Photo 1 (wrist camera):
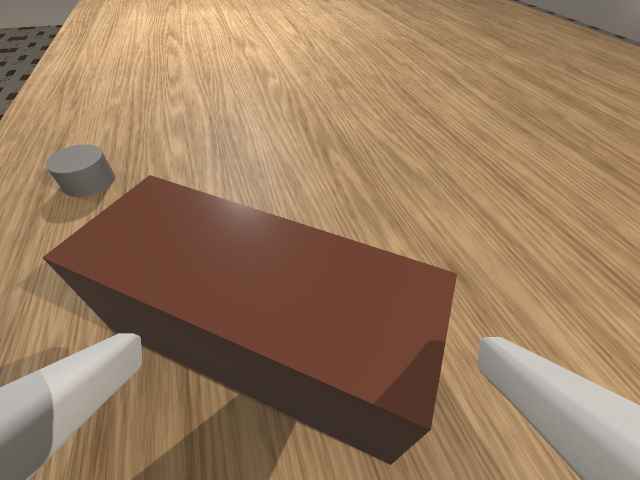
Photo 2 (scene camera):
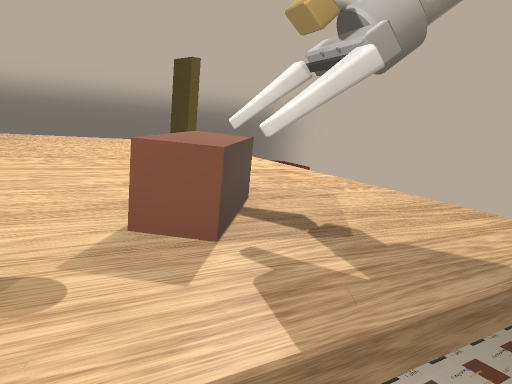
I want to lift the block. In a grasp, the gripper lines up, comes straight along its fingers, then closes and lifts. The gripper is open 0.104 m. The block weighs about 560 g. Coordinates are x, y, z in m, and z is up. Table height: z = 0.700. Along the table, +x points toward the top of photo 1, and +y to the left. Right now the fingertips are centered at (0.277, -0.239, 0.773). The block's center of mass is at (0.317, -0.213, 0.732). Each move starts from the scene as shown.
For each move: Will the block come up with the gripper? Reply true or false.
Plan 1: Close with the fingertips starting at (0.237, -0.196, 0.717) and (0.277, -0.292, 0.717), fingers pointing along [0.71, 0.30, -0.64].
false
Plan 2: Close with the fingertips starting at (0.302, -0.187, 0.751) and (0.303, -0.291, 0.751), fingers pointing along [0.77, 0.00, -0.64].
false
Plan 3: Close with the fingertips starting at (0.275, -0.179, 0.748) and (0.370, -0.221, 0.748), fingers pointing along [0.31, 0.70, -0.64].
true
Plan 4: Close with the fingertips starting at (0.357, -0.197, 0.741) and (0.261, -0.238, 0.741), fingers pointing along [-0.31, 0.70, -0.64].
false
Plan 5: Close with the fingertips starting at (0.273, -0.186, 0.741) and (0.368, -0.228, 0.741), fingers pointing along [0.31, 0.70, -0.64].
true
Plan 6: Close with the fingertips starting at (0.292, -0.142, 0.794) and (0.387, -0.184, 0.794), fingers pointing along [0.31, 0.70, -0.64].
false
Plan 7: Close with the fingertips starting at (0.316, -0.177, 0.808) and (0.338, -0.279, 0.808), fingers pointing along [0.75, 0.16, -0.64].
false
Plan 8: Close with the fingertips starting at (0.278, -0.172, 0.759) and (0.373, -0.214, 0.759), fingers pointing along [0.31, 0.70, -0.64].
true
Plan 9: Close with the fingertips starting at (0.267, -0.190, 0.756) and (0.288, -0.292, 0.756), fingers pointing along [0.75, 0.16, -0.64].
false
